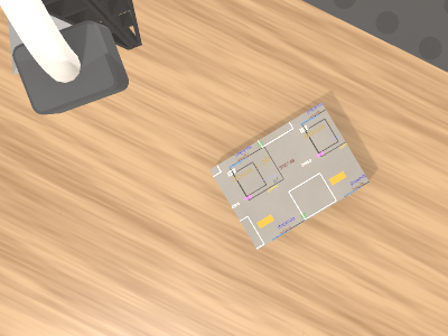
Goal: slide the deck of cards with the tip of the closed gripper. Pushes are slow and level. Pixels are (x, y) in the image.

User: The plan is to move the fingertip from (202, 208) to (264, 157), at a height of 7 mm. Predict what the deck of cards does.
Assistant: It slides, and turns clockwise by about 25° (seen from above).
